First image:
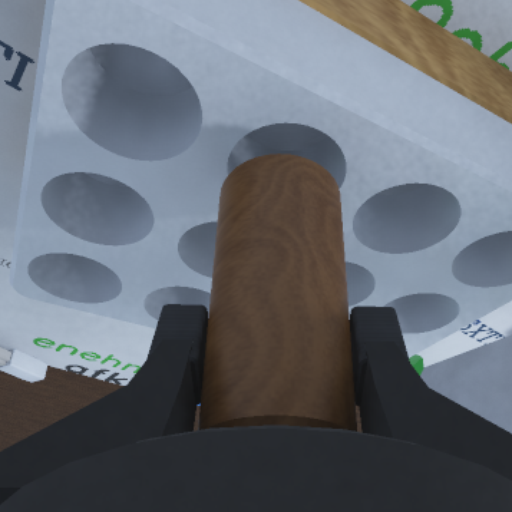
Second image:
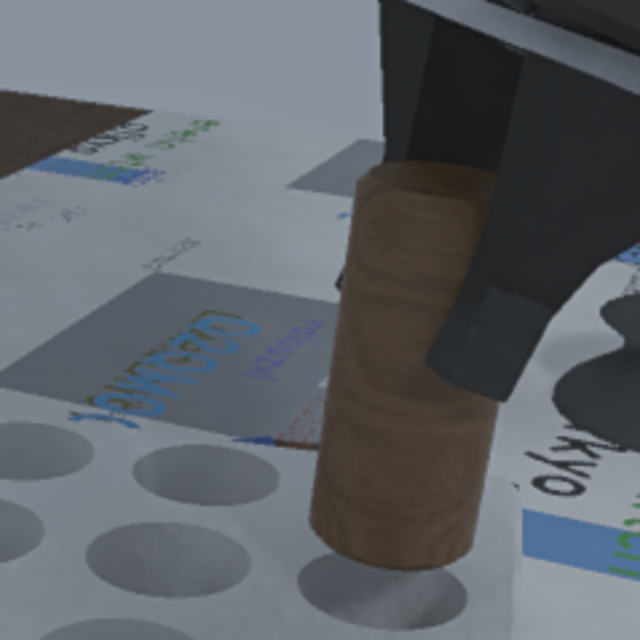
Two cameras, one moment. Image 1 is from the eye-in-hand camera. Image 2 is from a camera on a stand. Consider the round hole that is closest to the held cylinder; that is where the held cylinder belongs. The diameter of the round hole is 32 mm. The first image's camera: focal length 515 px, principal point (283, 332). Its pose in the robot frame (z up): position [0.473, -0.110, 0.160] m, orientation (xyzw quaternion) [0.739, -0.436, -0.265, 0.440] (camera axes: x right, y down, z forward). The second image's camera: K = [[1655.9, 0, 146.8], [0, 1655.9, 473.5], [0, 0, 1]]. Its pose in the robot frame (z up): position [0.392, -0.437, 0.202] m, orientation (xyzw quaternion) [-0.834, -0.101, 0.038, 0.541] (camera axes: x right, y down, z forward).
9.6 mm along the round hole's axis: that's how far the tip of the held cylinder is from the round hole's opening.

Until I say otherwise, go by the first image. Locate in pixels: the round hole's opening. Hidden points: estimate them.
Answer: (286, 172)
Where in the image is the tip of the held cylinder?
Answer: (280, 196)
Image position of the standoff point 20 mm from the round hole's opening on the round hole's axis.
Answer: (286, 231)
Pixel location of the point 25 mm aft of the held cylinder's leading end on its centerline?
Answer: (279, 274)
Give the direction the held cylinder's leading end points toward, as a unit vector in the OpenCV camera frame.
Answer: [0.00, -0.86, 0.51]
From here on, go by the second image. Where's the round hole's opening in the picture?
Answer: (382, 588)
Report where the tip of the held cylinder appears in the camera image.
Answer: (389, 538)
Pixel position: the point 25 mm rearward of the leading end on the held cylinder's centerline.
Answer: (409, 413)
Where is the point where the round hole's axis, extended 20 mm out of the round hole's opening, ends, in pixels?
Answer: (393, 491)
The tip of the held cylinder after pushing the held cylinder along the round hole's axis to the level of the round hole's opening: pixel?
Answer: (383, 583)
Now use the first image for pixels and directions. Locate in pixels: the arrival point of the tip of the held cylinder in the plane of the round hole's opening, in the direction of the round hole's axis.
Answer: (280, 169)
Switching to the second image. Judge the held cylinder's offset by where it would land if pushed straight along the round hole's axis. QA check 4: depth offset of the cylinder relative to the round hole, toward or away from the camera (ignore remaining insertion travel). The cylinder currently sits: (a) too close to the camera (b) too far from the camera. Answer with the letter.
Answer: b
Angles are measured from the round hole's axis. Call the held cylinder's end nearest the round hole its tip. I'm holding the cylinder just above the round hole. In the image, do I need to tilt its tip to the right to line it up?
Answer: Yes
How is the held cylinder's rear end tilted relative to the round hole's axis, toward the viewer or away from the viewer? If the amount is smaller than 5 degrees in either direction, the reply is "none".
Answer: none
